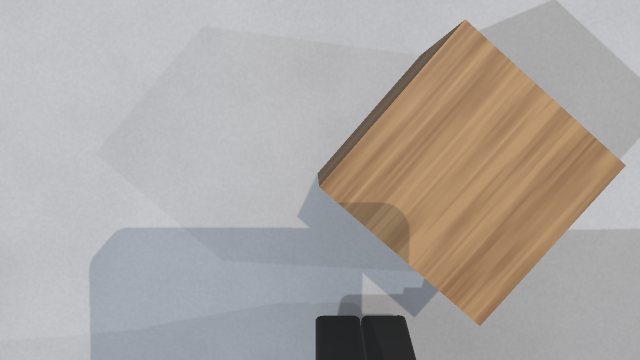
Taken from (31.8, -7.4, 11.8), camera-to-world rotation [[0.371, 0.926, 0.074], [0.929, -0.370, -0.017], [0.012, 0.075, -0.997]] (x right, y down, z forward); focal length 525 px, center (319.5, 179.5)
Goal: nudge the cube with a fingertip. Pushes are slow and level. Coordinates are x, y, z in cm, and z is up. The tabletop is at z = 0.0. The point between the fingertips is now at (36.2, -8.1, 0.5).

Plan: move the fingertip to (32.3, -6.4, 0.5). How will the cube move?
It slides, and turns clockwise by about 25° (seen from above).

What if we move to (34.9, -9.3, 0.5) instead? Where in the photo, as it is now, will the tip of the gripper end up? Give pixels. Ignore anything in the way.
(285, 304)
